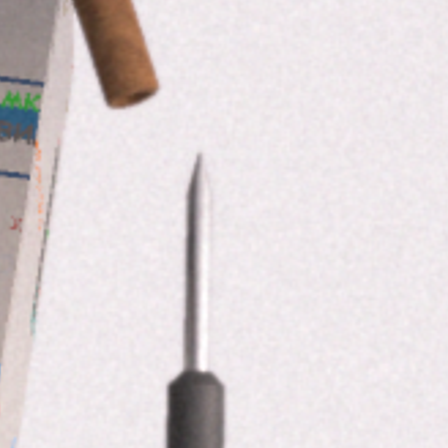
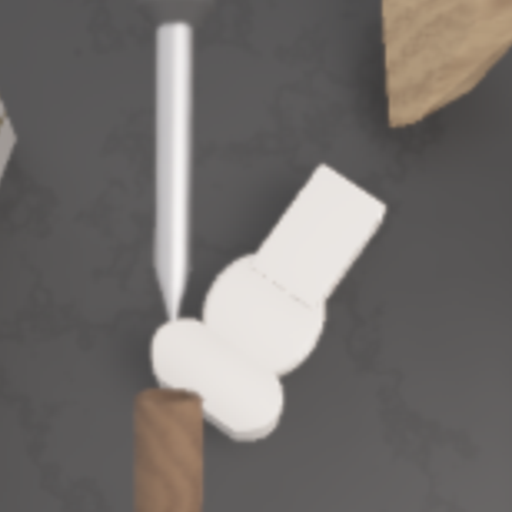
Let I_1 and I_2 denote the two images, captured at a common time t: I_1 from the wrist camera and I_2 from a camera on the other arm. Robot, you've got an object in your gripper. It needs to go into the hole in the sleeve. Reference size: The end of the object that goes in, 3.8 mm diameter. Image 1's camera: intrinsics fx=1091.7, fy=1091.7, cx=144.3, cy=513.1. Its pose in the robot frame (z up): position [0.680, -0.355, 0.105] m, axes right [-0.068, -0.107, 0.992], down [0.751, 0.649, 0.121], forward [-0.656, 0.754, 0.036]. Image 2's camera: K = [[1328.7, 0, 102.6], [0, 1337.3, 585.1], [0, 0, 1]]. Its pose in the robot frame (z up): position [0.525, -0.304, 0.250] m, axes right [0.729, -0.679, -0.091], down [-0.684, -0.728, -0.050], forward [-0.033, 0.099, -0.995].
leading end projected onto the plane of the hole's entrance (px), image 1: [178, 82]
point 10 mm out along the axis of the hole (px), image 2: [169, 305]
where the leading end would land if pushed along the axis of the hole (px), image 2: [172, 410]
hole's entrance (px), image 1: [133, 98]
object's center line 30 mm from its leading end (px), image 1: [196, 373]
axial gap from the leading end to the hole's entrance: 9.6 mm
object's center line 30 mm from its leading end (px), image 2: [174, 27]
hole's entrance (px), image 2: [168, 395]

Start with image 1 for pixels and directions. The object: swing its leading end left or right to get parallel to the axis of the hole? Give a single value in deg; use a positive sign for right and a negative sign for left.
-19

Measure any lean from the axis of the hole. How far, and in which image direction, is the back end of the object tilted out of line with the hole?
19° to the left
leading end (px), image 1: [200, 151]
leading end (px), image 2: [172, 321]
